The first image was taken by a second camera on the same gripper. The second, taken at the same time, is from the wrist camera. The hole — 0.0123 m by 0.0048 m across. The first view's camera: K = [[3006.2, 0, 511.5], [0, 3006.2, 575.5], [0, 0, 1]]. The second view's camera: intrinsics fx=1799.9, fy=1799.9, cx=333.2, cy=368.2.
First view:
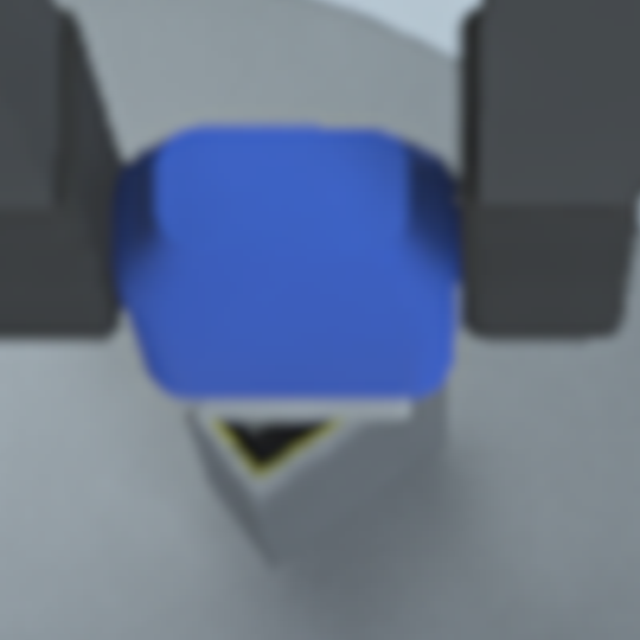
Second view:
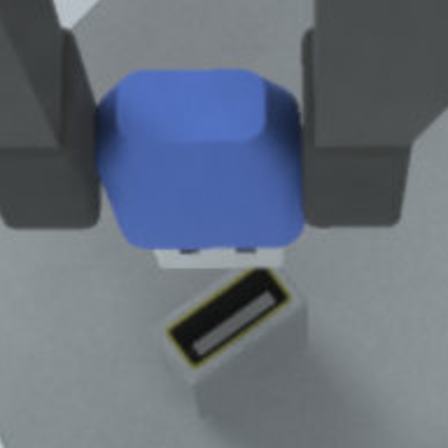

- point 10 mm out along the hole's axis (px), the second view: x=224, y=289
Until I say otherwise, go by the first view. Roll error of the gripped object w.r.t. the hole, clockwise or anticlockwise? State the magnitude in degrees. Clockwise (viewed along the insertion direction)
36.3° clockwise
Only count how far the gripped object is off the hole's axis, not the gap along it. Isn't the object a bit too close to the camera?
Yes
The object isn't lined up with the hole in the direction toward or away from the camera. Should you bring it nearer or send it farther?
Farther
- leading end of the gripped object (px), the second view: x=221, y=246
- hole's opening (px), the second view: x=228, y=314
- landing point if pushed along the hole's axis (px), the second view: x=227, y=282
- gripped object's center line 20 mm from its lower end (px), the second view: x=206, y=173
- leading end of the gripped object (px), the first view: x=305, y=381
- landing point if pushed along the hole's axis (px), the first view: x=317, y=441
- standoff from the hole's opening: 13.1 mm
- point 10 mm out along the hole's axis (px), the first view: x=307, y=340
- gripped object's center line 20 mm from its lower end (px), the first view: x=293, y=281
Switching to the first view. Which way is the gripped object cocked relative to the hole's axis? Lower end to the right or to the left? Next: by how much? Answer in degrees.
1.0° left
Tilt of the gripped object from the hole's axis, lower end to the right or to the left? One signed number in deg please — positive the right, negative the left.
-1.0
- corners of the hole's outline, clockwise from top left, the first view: x=213, y=415, x=372, y=303, x=417, y=361, x=258, y=474
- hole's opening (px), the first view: x=315, y=388
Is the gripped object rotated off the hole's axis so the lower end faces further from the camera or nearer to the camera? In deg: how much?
1.8° further
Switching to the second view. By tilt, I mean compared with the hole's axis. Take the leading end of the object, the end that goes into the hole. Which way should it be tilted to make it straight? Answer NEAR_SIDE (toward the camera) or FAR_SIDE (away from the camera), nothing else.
FAR_SIDE
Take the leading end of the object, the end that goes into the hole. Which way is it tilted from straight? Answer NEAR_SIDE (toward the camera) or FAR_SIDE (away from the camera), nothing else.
NEAR_SIDE
